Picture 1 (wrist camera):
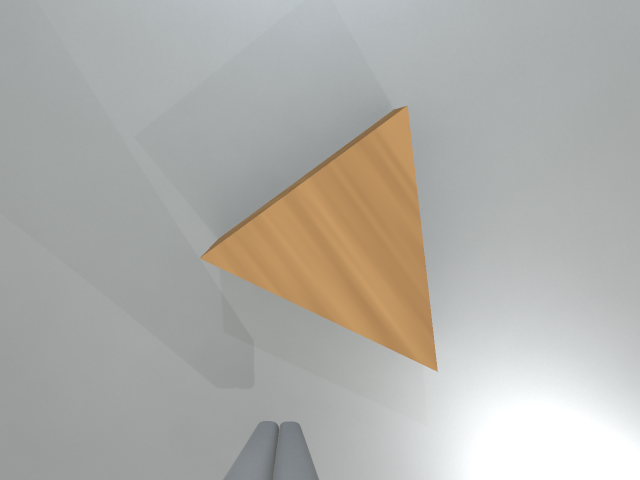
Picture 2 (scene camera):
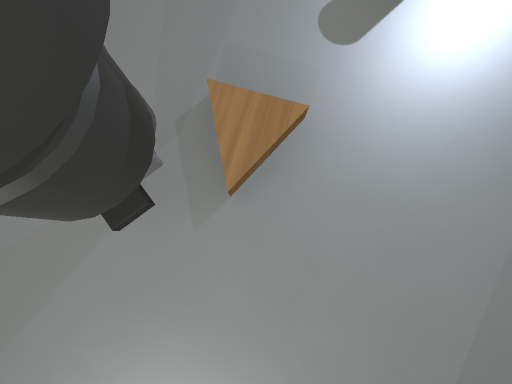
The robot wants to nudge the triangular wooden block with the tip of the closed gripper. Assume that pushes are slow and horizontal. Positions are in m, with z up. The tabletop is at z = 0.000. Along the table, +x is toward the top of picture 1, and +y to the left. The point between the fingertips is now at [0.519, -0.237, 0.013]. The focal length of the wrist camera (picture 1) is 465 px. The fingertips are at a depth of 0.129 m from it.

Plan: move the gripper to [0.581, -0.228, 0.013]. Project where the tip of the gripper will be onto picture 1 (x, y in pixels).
[238, 225]

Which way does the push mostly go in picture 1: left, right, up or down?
up

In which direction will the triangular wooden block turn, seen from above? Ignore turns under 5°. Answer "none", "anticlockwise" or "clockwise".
clockwise
